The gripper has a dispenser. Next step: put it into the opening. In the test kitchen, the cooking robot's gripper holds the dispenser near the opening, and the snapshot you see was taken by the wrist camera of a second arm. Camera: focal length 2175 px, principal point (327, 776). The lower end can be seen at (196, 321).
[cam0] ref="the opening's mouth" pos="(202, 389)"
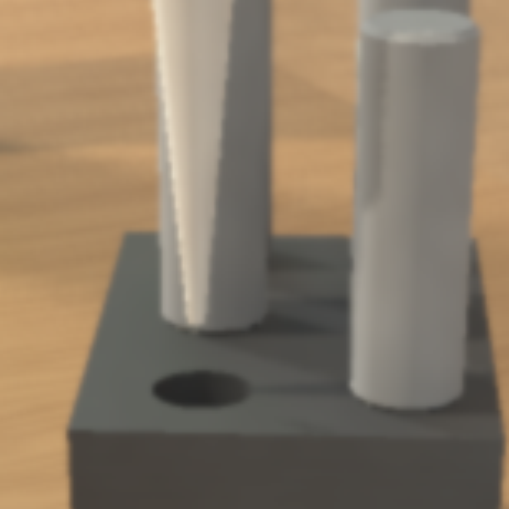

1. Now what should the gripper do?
It's lined up and straight, so push it straight in.
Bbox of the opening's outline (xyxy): [151, 370, 253, 408]
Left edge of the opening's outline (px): (151, 389)
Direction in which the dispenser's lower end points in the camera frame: [-0.02, 0.85, 0.53]

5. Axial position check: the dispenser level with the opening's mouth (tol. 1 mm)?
No
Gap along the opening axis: 10.1 mm
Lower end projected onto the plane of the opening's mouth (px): (197, 390)
